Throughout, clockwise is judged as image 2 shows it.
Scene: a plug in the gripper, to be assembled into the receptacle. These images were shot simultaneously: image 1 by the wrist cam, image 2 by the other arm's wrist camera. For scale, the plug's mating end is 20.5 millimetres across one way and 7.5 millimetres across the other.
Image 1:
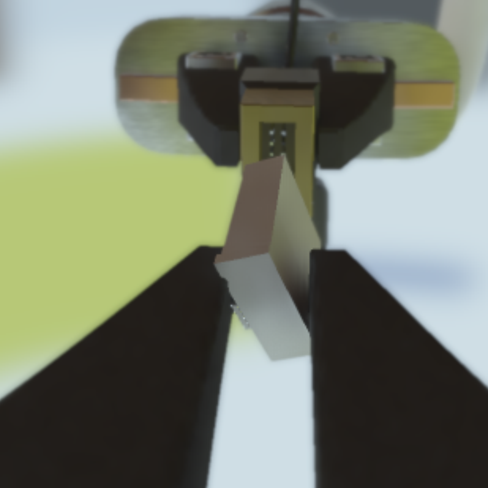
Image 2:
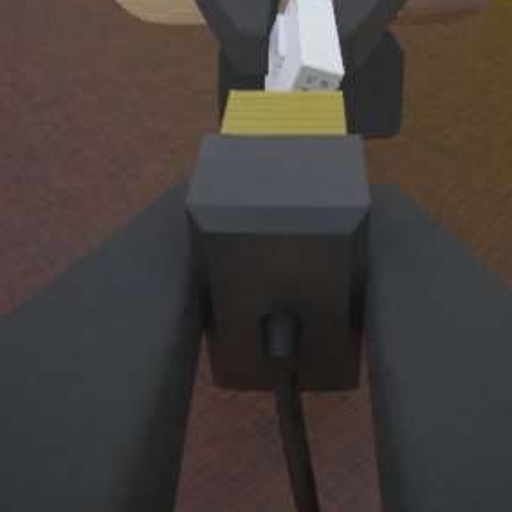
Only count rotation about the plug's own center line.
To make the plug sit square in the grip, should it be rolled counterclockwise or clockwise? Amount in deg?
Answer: Counterclockwise, 20°
